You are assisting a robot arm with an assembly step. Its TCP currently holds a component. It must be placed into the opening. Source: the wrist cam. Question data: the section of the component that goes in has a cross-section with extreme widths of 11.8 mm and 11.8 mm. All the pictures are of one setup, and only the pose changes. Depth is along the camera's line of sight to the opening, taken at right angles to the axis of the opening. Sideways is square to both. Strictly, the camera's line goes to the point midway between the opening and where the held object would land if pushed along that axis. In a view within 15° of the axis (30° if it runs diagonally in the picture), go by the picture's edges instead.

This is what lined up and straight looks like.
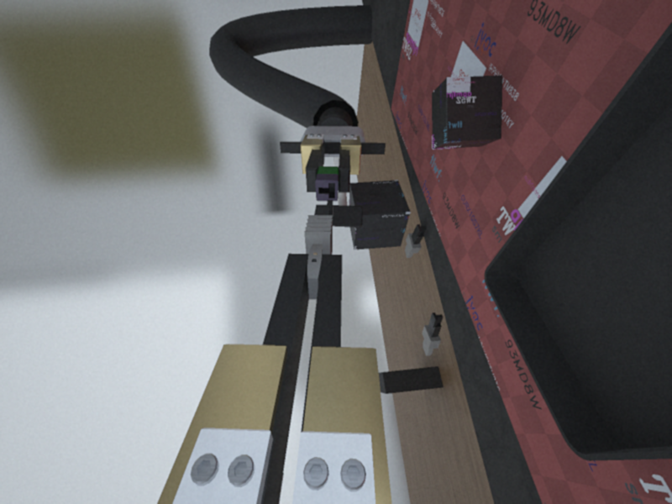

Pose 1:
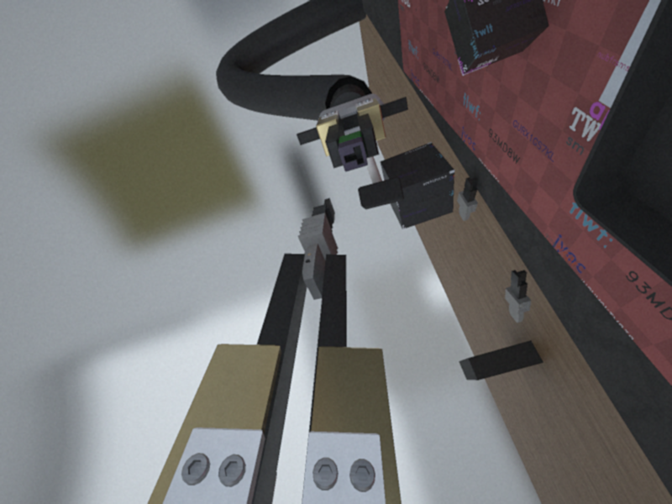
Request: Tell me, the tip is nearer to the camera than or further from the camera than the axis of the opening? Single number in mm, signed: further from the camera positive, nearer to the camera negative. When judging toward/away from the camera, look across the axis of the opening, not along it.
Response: +29.2

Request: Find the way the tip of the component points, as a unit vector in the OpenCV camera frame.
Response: [0.03, -0.59, 0.81]

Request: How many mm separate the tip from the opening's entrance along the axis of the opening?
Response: 22.1 mm

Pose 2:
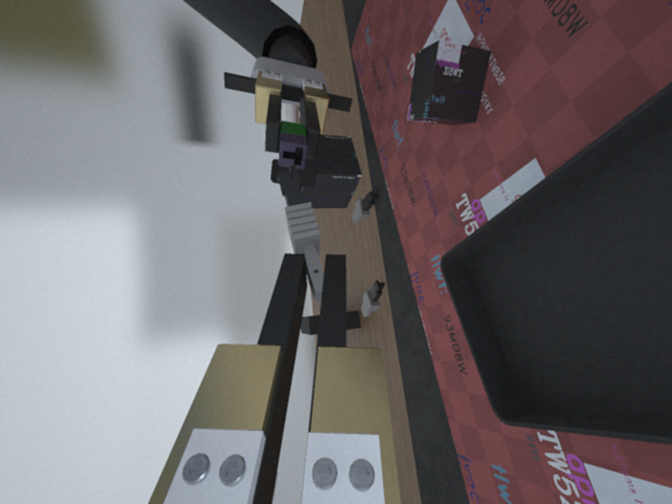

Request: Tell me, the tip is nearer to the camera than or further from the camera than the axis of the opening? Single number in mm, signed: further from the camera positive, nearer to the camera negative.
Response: +1.6

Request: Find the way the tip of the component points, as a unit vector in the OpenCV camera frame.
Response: [-0.28, -0.84, 0.46]

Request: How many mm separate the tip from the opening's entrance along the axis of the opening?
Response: 19.1 mm

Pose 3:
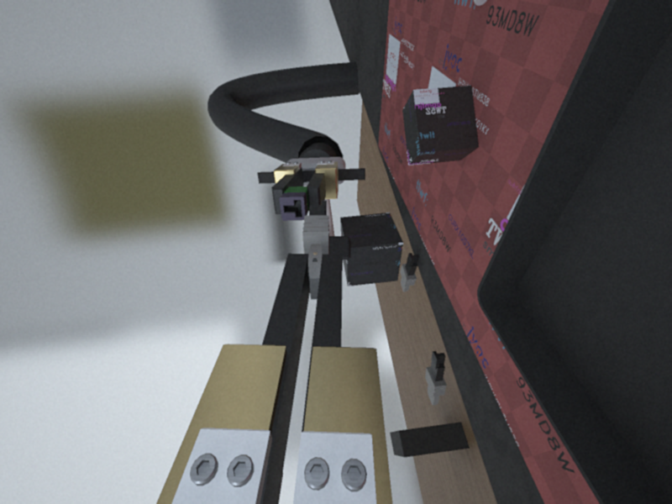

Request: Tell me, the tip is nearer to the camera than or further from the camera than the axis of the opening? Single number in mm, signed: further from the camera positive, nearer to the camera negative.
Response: -10.2

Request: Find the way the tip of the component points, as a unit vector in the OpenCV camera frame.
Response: [-0.03, -0.58, 0.81]

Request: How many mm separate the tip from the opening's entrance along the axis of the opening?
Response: 2.7 mm

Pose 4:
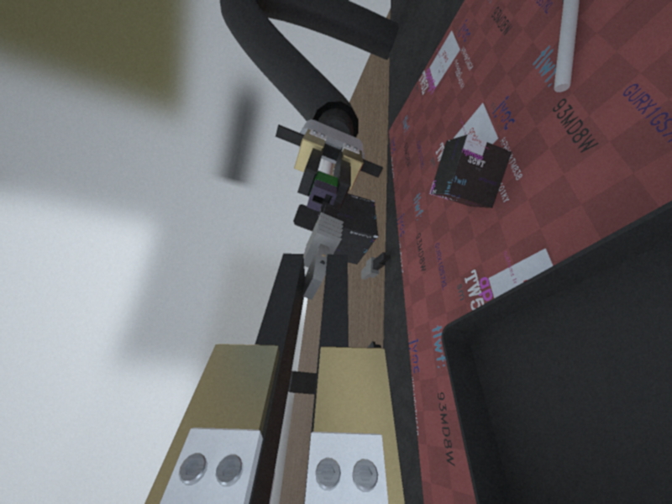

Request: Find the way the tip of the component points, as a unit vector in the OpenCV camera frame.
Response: [0.08, -0.59, 0.80]

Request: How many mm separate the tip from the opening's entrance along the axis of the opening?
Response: 7.4 mm

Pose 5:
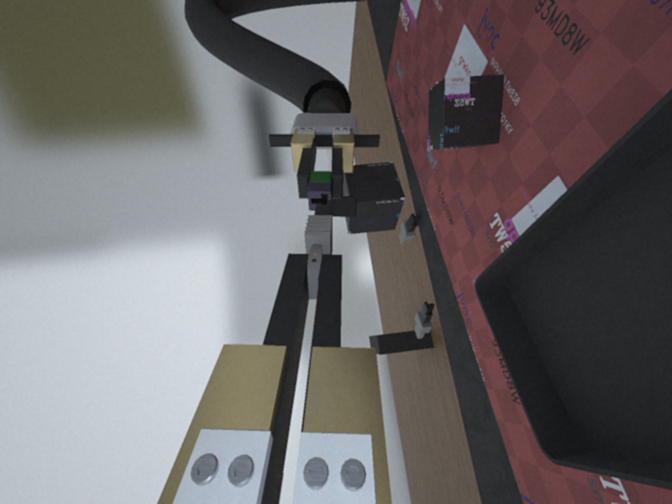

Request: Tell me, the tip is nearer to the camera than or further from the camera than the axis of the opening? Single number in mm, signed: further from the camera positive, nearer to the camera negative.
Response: -7.3

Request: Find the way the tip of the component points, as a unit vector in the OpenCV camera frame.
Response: [0.03, -0.59, 0.81]

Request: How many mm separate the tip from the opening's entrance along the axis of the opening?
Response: 18.1 mm

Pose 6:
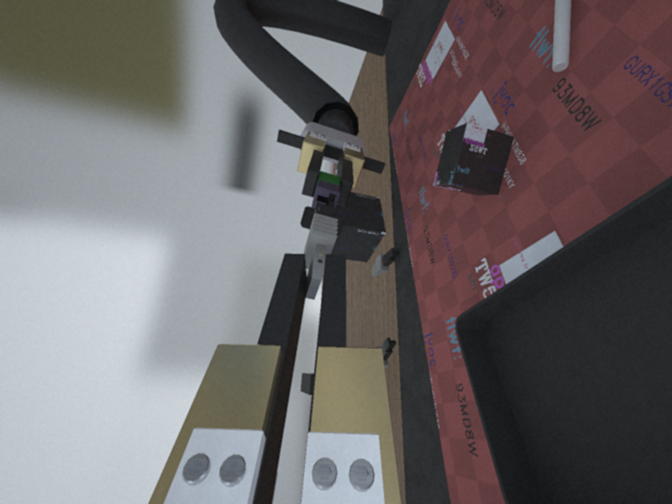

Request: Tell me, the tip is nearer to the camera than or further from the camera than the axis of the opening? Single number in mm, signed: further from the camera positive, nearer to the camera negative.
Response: +0.2

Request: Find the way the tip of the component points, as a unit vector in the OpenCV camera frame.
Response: [0.03, -0.59, 0.81]

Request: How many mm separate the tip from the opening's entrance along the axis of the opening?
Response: 10.4 mm
